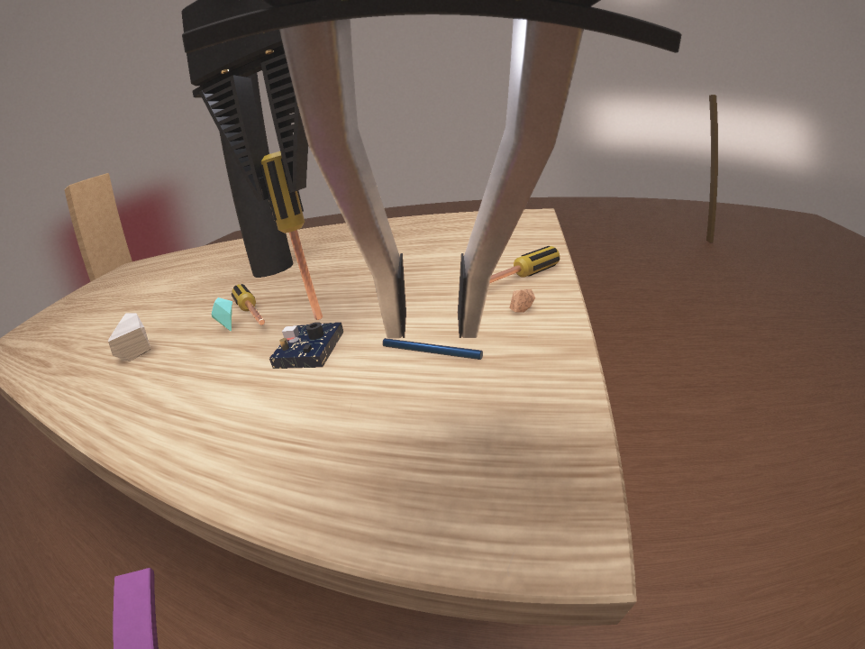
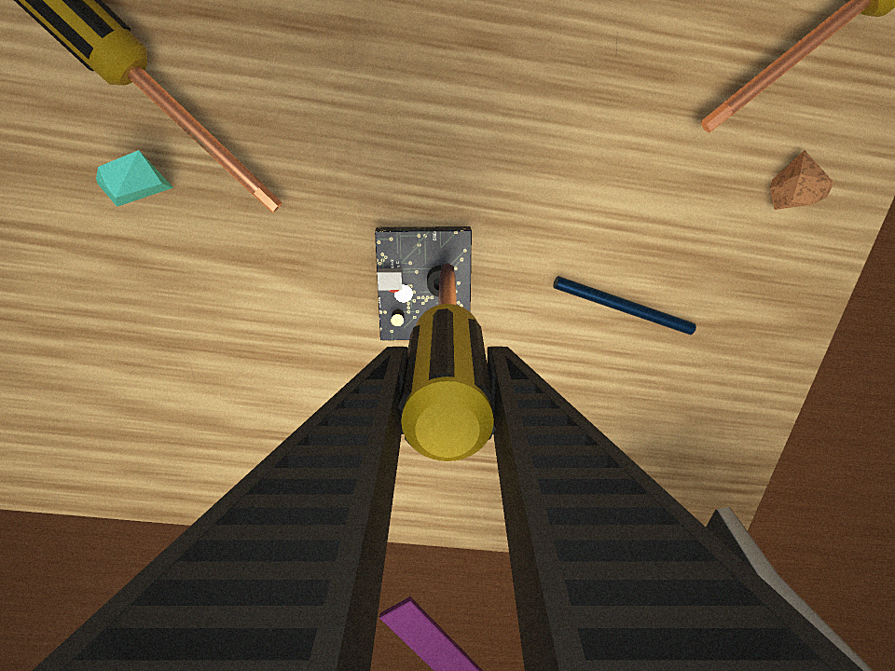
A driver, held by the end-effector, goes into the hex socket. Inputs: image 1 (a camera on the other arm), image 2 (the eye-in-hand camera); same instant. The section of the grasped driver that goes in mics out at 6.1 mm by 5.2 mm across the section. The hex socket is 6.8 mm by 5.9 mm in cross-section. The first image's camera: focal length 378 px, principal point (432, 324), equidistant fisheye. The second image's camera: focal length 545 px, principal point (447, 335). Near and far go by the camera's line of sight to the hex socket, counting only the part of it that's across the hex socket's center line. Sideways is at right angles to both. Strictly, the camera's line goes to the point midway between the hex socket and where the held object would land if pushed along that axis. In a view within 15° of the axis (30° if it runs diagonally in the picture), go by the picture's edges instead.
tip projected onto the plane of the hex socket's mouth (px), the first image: (319, 321)
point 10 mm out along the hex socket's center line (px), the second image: (441, 291)
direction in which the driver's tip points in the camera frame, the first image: [0.17, 0.88, 0.45]
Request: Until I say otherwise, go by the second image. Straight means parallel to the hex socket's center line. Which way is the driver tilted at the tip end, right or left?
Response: Right
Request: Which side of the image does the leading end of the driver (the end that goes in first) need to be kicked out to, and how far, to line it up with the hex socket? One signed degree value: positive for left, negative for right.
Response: 3°
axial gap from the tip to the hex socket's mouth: 2.4 mm
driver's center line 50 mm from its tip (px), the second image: (447, 311)
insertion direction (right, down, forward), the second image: [-0.04, -0.37, 0.93]
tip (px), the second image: (447, 269)
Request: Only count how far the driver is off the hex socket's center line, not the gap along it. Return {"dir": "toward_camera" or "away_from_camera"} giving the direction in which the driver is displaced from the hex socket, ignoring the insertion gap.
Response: {"dir": "toward_camera"}
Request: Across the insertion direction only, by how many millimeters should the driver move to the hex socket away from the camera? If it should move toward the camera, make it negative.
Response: +6.2 mm
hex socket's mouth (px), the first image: (313, 325)
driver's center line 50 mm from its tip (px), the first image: (299, 253)
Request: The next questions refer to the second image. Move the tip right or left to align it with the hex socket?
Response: left
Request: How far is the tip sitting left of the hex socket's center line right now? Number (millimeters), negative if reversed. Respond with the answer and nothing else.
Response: -3.4
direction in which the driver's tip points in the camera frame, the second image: [0.00, -0.38, 0.93]
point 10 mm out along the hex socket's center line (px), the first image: (310, 313)
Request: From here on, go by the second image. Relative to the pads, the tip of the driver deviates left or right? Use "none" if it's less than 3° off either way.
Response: none
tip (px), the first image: (319, 318)
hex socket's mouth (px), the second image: (440, 283)
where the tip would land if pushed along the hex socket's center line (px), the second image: (447, 268)
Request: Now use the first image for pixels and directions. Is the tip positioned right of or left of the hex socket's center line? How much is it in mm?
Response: right, 5.4 mm
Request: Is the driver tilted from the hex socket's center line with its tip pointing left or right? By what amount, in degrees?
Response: right, 2°
